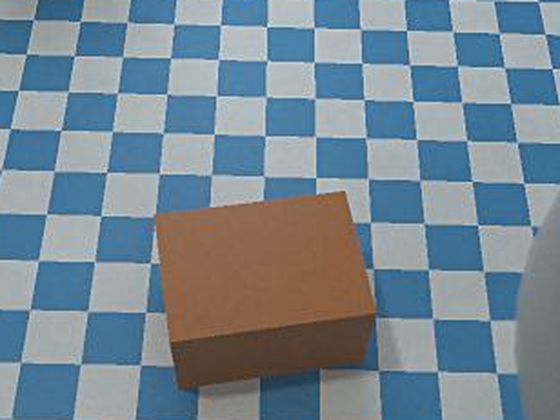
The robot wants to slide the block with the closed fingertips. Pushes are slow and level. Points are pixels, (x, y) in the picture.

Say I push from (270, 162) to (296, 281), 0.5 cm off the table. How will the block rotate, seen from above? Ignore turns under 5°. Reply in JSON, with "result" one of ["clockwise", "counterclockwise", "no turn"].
{"result": "clockwise"}
